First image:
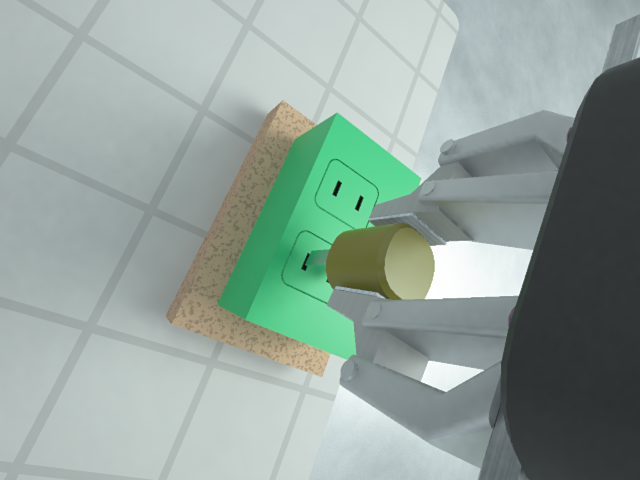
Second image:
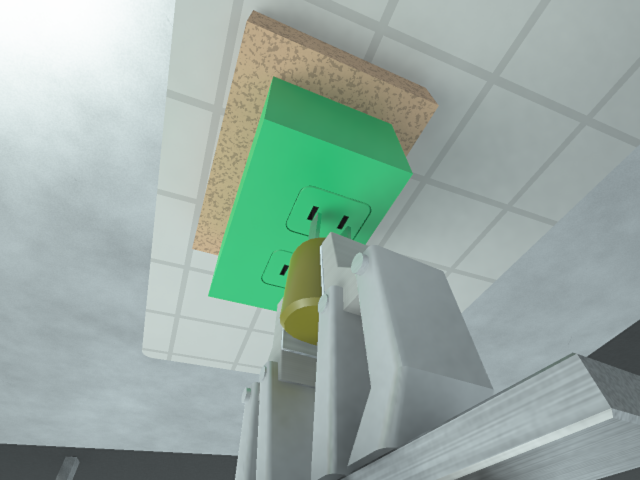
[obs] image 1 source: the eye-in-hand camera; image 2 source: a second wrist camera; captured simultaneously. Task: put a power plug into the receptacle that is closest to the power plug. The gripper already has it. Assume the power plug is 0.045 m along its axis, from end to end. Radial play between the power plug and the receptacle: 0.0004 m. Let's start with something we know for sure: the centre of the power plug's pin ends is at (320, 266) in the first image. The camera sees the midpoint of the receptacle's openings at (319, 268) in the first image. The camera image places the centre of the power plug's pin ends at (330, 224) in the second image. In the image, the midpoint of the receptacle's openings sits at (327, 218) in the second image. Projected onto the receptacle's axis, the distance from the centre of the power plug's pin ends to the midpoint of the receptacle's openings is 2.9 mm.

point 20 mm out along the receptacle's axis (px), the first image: (347, 270)
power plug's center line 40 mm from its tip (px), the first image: (398, 265)
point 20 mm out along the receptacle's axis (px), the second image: (330, 254)
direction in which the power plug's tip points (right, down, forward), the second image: [0.08, -0.70, 0.71]
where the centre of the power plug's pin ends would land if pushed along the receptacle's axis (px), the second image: (330, 219)
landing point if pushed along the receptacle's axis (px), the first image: (317, 266)
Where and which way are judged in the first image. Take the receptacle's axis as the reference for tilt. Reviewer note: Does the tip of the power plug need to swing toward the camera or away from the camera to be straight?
The tip needs to swing 6° away from the camera.
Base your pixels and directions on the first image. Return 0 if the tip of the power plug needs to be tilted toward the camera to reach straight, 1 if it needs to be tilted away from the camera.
1
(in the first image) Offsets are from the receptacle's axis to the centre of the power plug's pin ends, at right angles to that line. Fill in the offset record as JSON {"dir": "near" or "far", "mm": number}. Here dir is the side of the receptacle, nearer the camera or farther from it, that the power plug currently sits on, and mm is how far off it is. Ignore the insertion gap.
{"dir": "near", "mm": 1.0}
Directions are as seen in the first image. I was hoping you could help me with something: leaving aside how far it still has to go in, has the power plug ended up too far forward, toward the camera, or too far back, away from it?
forward
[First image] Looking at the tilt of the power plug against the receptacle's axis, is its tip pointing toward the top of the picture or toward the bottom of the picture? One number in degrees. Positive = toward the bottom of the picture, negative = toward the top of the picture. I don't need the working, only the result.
3
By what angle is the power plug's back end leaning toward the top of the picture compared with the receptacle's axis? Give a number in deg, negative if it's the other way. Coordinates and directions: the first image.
3
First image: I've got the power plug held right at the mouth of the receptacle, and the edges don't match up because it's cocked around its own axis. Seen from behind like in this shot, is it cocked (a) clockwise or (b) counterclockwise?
a
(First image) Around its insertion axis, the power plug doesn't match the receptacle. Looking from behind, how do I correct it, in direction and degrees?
Counter-clockwise by 6°
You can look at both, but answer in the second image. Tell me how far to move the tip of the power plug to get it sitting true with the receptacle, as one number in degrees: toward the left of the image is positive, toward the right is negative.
6°
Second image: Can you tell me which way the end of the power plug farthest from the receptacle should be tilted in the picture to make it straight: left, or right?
Right
